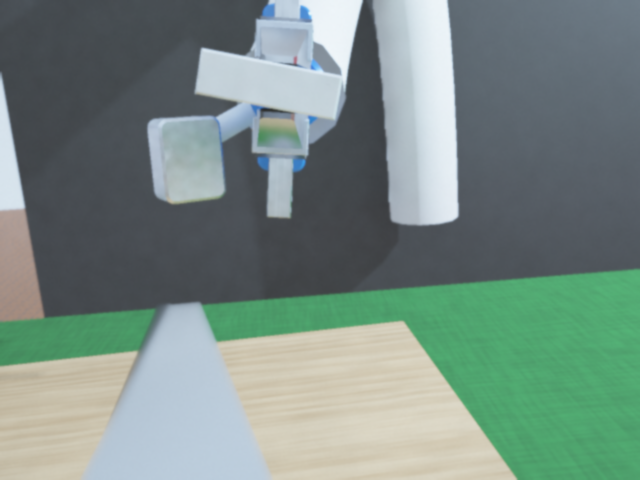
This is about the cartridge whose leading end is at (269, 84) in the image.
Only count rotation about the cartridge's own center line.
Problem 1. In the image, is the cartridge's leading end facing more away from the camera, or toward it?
Toward

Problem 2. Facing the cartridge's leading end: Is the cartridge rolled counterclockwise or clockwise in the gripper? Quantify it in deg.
Clockwise, 7°
